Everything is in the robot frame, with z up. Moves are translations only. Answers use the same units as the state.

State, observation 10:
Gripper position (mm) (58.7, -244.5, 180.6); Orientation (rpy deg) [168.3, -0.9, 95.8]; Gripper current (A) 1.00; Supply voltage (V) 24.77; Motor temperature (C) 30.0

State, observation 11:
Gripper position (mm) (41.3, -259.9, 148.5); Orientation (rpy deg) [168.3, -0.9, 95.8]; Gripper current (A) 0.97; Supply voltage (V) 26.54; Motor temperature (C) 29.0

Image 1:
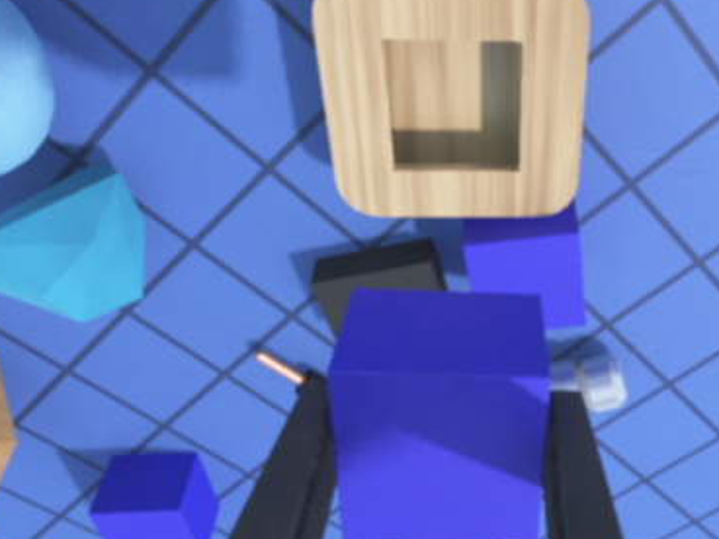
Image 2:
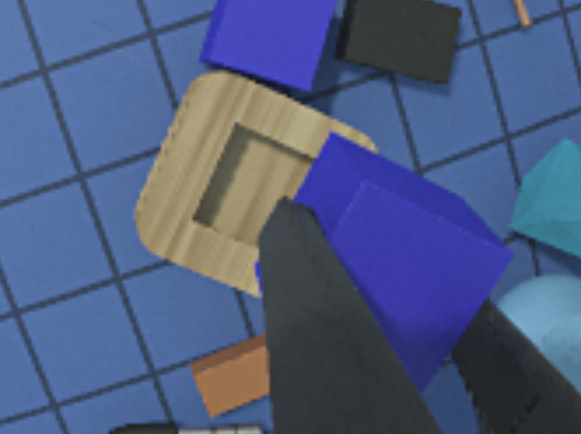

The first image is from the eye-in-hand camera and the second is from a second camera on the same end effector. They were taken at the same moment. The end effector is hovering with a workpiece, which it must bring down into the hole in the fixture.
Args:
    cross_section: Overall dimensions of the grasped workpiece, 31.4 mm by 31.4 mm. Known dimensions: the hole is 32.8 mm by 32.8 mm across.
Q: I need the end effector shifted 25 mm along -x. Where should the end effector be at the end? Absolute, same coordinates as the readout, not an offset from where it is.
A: (16.3, -259.9, 148.5)
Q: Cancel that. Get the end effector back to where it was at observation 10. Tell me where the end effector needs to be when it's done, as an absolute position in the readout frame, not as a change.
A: (58.7, -244.5, 180.6)
